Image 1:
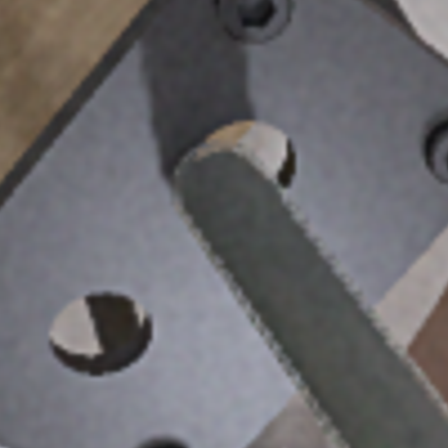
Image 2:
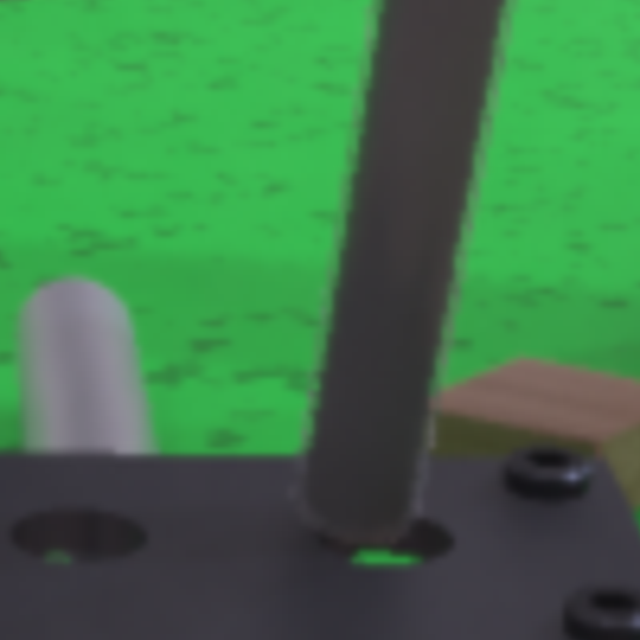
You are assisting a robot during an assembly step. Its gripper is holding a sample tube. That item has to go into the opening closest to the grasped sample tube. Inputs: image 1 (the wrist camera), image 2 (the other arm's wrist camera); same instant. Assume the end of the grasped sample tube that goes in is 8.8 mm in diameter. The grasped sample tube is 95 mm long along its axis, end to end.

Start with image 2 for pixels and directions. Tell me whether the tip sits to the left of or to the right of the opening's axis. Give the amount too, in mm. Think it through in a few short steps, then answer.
Tip at (353, 514), opening at (386, 537)
Gap along the axis ≈ 0.8 mm
Pushed straight in, it lands at (352, 525)
Its miss has a component of 34.4 px to the left
Scale that way ≈ 14.39 px/mm
Offset = 34.4 / 14.39 = 2.4 mm
So: Left, 2.4 mm
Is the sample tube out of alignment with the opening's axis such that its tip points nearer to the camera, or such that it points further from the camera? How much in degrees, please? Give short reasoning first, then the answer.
If it were straight, the sample tube would be seen about 68° from end-on
It's seen about 61° from end-on
Its back end leans 68 - 61 = 7° nearer to the camera, so its tip points further from the camera
So: Further, 7 degrees
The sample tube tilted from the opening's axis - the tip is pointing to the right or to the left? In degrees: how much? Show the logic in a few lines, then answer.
Tip at (353, 514)
30 mm back along its center line: (425, 98)
If it were straight, that would be at (379, 75)
The difference has a component of 47.4 px to the right
At about 15.7 px/mm, that's 47.4 / 15.7 = 3.0 mm
Its back end leans asin(3.0 / 30) = 6° that way, so its tip points to the left
So: Left, 6 degrees
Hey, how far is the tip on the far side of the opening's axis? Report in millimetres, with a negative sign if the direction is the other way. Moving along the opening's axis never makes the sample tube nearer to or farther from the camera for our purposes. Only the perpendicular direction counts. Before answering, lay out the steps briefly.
Image 2: tip at (353, 514), opening at (386, 537)
Image 1: tip at (214, 179), opening at (244, 168)
Let g be the gap along the axis, d the offset away from image 2's camera, and s the offset to the right in image 2
s ≈ -2.4 mm
In image 2 it looks 1.4 mm out along the axis: 0.92 g + 0.38 d = 1.4
In image 1 it looks -0.1 mm out along the axis: 0.55 g - 0.77 d - 0.31 s = -0.1
Solving: g = 0.8 mm, d = 1.7 mm
So: 1.7
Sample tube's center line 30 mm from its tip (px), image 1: (355, 375)
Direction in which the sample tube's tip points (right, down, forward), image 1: [-0.49, -0.63, 0.60]
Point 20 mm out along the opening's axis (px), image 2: (405, 252)
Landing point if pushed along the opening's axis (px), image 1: (212, 174)
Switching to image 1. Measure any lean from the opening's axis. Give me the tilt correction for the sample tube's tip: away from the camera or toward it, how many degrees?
Away from the camera, 4°
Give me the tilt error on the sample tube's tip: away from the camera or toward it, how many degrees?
Toward the camera, 4°
